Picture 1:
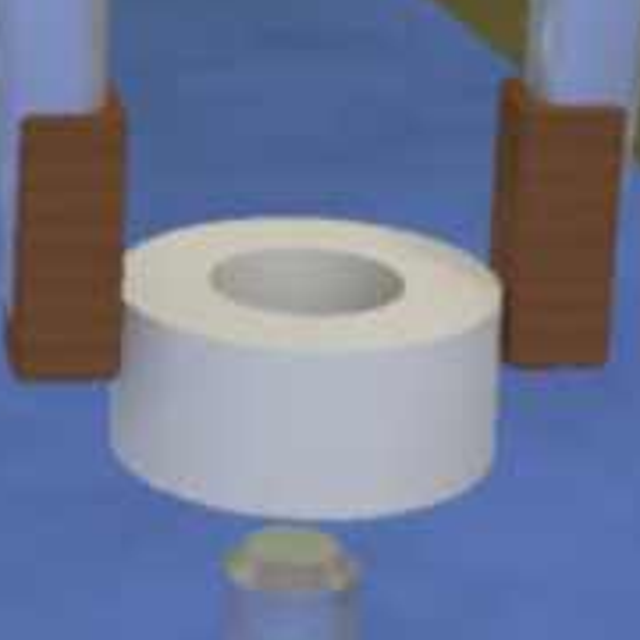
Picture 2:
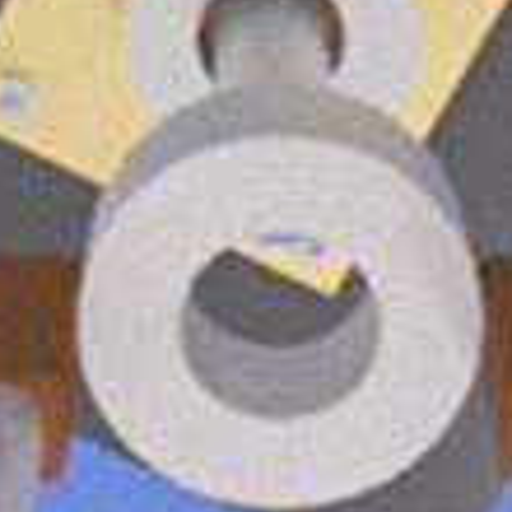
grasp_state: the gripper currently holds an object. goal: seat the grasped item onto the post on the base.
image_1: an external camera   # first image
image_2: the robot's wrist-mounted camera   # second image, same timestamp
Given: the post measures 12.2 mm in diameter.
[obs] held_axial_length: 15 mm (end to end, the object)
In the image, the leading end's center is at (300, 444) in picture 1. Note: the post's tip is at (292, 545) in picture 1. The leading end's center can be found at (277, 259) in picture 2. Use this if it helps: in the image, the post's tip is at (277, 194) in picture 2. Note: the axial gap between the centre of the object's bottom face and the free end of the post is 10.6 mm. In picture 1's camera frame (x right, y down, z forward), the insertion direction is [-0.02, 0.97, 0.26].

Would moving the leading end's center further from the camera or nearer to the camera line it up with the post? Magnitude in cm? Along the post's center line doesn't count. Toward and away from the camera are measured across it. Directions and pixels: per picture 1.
further, 0.2 cm

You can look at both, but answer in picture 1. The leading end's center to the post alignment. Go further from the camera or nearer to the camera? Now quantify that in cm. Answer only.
further, 0.2 cm
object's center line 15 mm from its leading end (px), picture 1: (306, 282)
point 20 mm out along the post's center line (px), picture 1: (301, 333)
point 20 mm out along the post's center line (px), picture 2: (281, 278)
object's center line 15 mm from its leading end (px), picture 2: (279, 328)
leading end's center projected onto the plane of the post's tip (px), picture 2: (276, 216)
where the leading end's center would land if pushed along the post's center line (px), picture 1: (295, 555)
